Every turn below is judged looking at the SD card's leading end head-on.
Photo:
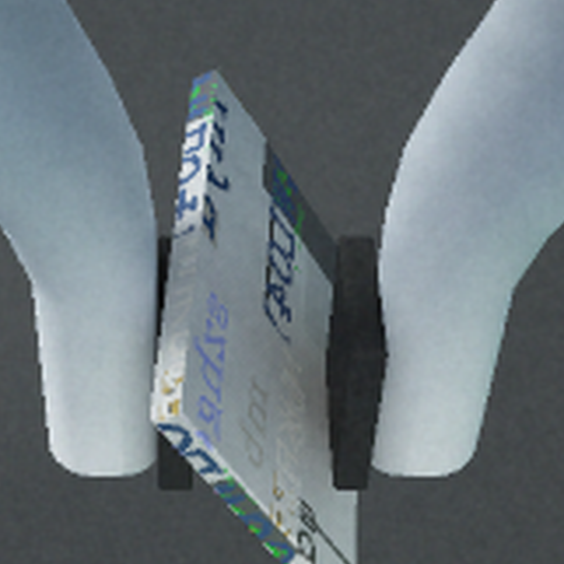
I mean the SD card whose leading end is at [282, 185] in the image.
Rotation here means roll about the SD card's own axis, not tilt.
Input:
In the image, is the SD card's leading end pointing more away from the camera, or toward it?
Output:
Away

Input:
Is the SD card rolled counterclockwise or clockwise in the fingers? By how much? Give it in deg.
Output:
Clockwise, 31 degrees
